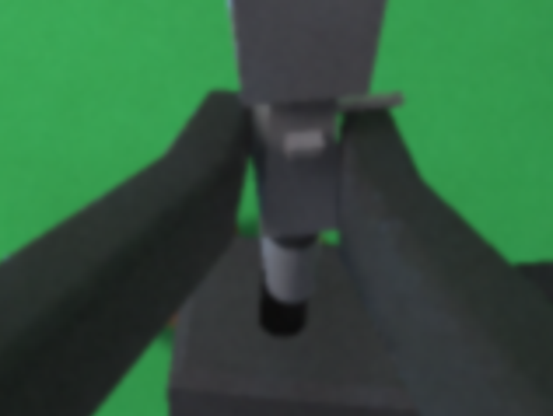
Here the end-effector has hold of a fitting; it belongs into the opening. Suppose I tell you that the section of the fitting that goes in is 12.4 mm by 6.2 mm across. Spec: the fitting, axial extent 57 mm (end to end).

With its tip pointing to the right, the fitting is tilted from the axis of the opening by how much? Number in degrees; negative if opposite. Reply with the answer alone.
2
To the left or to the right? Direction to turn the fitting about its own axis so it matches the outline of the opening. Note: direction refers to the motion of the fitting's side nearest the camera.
Left
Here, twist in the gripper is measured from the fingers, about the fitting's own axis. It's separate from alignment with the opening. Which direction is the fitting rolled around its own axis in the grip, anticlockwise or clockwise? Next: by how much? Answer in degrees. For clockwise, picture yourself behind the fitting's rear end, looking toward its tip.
Anticlockwise, 12°
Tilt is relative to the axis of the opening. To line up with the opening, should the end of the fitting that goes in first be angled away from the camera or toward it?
toward
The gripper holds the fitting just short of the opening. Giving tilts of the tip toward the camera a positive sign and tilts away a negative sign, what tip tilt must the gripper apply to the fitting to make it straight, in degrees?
+3°
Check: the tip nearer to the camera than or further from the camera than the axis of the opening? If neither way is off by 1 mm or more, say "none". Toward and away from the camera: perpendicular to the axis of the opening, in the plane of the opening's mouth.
Nearer
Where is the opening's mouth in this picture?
(284, 297)
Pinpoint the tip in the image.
(288, 261)
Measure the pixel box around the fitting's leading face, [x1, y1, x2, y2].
[262, 222, 315, 302]
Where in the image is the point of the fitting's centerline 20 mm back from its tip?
(291, 165)
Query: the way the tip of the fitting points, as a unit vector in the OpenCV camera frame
[0.03, 0.67, 0.74]
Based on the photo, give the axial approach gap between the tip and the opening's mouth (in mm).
11.2 mm
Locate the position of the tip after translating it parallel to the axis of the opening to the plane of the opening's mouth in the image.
(284, 309)
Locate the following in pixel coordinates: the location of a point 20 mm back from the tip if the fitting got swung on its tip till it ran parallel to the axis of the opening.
(299, 159)
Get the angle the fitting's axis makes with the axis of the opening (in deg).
4°
